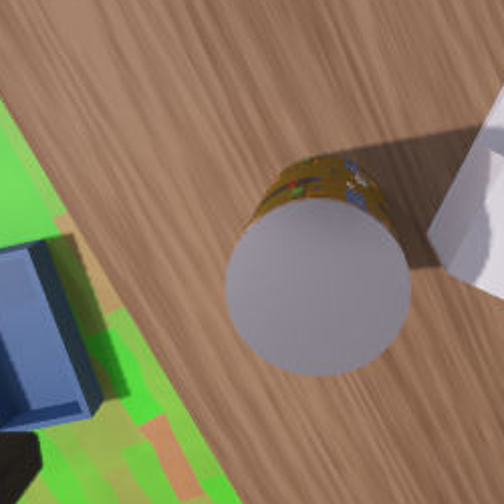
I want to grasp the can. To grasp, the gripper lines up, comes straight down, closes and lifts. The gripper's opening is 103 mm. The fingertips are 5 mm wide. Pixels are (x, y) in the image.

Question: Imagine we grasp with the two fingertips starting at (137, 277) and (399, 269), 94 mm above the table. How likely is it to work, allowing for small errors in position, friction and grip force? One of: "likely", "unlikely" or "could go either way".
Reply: could go either way
